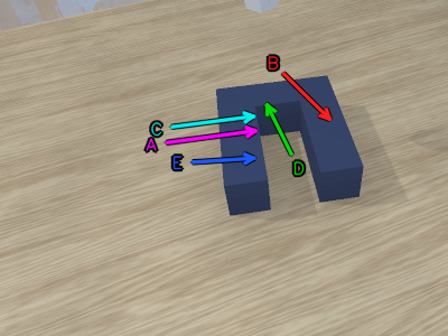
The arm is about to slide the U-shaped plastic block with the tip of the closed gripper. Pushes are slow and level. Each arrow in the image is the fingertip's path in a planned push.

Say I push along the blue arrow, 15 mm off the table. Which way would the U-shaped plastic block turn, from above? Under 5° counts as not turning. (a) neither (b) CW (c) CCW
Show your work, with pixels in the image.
The push goes from [192, 162] to [253, 158].
In the image, it goes mostly right.
The center of mass is at [281, 134].
The push's line passes below the center of mass.
Pushing right, below the center of mass, turns it counterclockwise.
Answer: c
